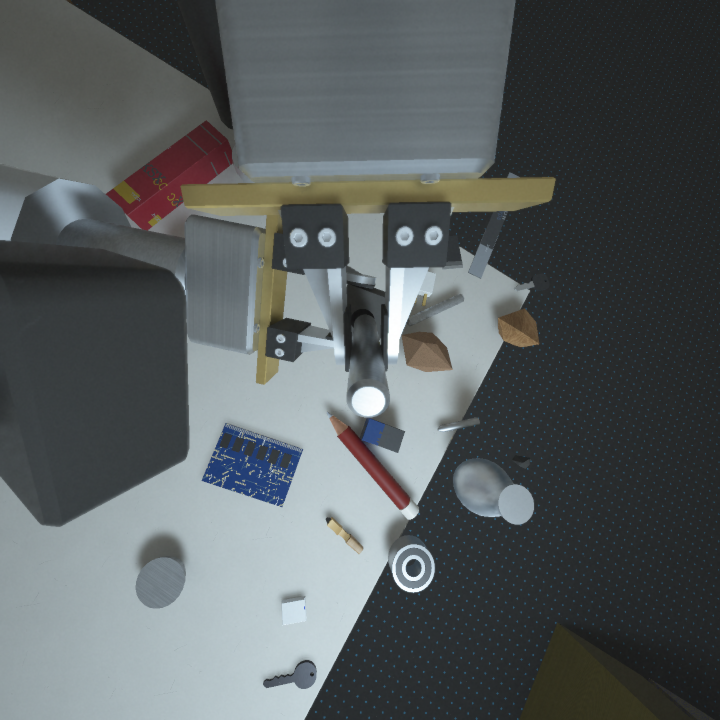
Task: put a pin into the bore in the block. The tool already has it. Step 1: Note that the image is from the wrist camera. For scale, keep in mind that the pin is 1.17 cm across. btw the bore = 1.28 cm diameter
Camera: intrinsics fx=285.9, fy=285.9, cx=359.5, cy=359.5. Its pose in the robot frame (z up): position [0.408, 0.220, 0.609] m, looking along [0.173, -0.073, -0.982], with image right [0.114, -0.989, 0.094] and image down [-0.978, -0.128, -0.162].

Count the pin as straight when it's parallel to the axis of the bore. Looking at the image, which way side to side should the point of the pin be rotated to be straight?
Right
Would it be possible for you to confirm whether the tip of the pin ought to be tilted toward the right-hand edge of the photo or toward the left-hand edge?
It ought to be tilted toward the right-hand edge.
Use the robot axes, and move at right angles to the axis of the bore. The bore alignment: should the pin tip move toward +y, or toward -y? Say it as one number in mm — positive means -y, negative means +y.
-1.6
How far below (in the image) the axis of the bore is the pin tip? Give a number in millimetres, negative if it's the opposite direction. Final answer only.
1.7
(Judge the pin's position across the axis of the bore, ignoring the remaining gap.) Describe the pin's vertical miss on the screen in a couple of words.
Too far down
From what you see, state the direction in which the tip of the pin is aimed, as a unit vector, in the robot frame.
[0.51, -0.03, -0.86]
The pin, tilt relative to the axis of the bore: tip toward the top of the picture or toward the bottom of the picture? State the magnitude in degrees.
Up, 1.1°
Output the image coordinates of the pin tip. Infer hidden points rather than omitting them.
(365, 324)
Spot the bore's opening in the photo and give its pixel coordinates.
(362, 320)
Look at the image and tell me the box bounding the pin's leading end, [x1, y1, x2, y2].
[357, 317, 373, 332]
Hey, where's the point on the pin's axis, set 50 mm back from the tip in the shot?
(366, 358)
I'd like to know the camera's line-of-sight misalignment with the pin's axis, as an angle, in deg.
14.1°
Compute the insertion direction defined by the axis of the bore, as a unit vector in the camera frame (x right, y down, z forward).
[0.06, -0.34, 0.94]
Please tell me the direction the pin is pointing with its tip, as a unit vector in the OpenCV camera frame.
[0.01, -0.36, 0.93]
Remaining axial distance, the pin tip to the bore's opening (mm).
Unclear from nearly end-on: probably 0 to 14 mm. A side view would help.
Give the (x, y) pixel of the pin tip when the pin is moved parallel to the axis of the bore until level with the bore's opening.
(365, 324)
